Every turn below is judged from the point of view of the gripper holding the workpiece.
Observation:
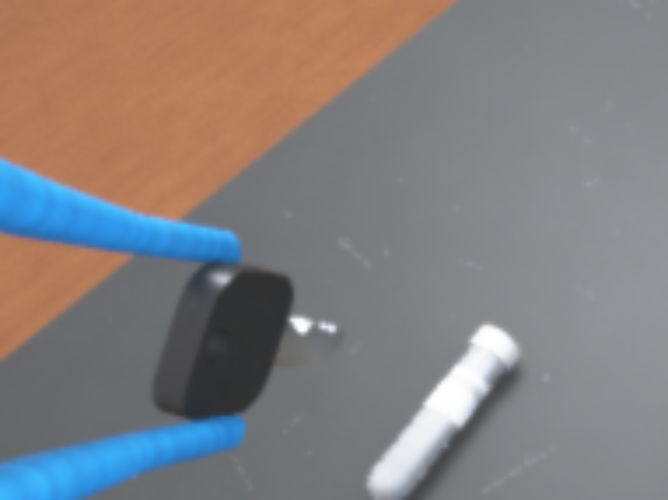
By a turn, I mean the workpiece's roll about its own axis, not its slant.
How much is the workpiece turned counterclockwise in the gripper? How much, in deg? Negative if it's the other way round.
-19
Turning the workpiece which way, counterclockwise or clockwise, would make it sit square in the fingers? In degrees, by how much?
Counterclockwise, 19 degrees
